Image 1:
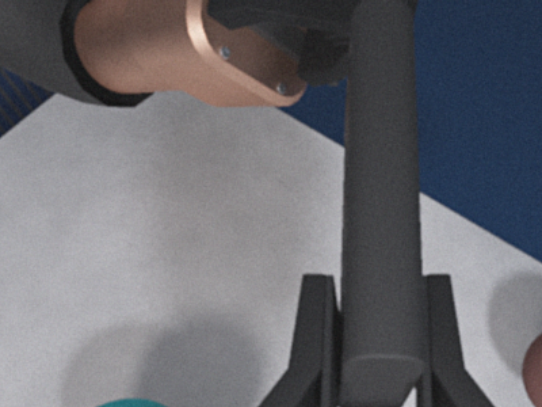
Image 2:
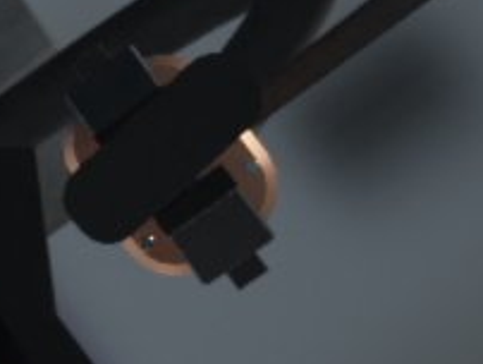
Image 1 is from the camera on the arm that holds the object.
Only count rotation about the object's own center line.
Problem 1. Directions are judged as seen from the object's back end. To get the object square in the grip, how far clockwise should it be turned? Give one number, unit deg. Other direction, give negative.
-6
